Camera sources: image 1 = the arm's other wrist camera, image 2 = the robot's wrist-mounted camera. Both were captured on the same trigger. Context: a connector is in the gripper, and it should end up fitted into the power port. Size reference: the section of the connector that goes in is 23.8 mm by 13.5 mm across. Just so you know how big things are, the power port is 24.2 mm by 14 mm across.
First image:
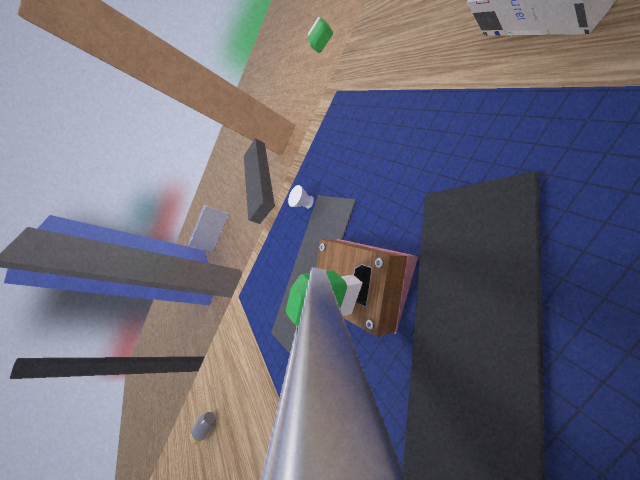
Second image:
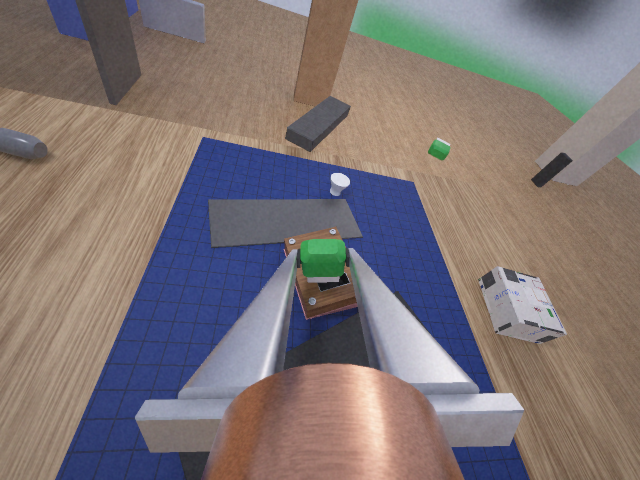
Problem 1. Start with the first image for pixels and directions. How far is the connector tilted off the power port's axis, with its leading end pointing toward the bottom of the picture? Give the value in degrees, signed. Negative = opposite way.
-6
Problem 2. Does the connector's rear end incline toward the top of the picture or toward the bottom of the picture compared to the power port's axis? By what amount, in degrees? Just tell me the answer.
6° down
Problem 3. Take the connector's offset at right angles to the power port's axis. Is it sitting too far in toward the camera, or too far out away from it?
Too far out away from it
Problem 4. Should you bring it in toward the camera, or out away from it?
In toward the camera
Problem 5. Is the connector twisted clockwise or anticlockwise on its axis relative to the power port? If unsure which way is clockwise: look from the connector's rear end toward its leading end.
clockwise
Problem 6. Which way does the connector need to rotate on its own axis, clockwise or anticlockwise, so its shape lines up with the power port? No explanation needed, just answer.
anticlockwise
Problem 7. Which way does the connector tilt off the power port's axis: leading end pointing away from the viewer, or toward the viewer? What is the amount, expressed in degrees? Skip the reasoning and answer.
2° toward
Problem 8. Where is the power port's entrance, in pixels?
(360, 284)
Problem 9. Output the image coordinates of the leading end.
(350, 292)
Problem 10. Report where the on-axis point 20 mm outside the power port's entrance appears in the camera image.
(336, 285)
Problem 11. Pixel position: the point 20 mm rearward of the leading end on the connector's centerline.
(325, 297)
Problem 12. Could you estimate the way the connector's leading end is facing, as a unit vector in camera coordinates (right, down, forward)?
[0.80, -0.04, 0.60]
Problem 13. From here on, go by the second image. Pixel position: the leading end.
(323, 274)
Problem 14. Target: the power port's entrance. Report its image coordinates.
(332, 279)
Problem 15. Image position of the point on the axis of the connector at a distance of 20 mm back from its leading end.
(323, 262)
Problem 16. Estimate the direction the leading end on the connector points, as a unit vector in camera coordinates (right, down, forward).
[0.01, 0.54, 0.84]
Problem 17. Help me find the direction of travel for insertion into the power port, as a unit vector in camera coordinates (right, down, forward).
[-0.08, 0.57, 0.82]
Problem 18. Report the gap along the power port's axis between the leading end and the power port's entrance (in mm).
3.6
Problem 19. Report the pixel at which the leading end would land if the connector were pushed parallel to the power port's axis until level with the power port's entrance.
(322, 276)
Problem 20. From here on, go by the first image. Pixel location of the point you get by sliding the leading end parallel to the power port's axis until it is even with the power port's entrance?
(354, 292)
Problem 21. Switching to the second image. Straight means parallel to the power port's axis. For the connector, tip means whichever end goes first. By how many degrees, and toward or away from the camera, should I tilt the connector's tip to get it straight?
3 degrees, toward the camera.
